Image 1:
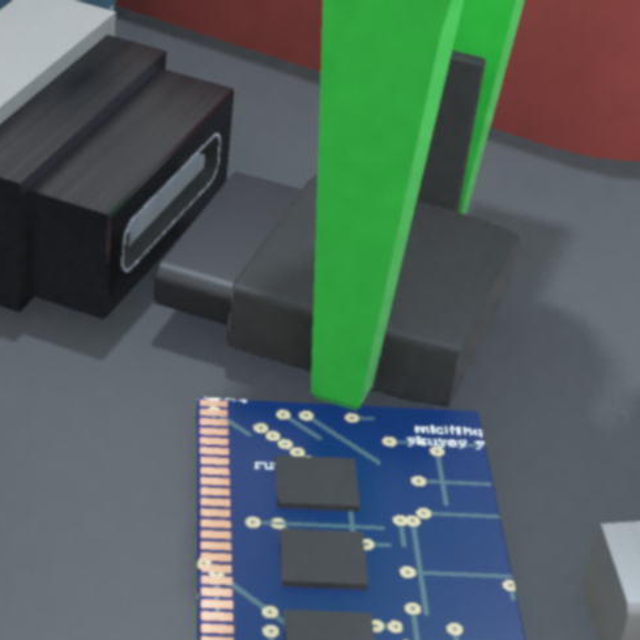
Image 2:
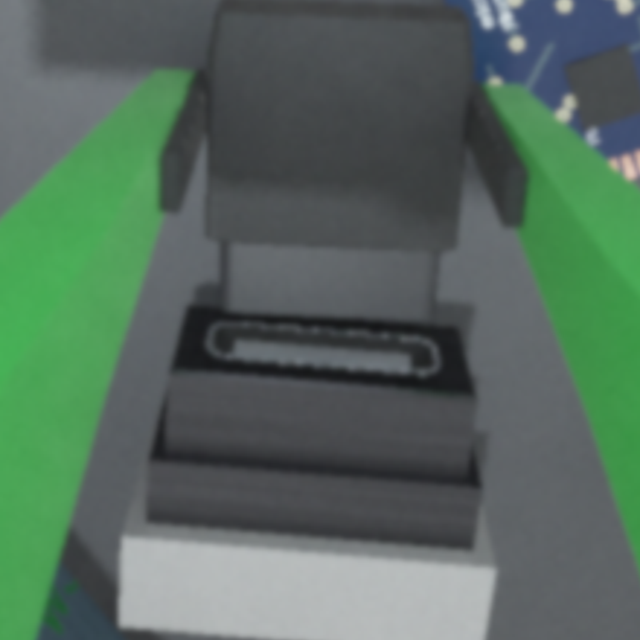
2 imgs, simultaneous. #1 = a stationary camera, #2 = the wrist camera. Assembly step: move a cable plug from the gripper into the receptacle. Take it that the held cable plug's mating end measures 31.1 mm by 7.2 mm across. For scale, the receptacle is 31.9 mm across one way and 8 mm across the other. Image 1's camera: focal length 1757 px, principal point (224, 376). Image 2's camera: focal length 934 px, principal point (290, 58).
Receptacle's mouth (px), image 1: (173, 200)
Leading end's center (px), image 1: (196, 235)
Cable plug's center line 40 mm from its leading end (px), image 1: (457, 309)
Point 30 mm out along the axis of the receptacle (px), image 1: (364, 258)
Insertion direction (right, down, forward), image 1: [-0.91, -0.30, 0.29]
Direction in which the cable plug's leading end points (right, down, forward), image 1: [-0.92, -0.28, 0.26]
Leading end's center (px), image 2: (326, 304)
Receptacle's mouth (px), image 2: (323, 347)
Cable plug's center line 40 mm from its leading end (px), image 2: (340, 38)
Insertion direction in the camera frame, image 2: [-0.08, 0.96, 0.28]
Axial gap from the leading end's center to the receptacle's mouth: 4.2 mm
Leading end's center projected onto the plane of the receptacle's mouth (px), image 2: (324, 329)
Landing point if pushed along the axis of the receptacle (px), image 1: (171, 227)
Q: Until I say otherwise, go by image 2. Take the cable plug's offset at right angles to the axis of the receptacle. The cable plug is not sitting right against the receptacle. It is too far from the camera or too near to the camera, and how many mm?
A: Too far from the camera, by 4.6 mm.
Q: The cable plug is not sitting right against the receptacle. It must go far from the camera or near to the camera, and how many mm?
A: Near to the camera, by 4.6 mm.
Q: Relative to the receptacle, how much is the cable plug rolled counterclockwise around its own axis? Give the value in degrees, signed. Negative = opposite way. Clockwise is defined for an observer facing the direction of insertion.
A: 0.0
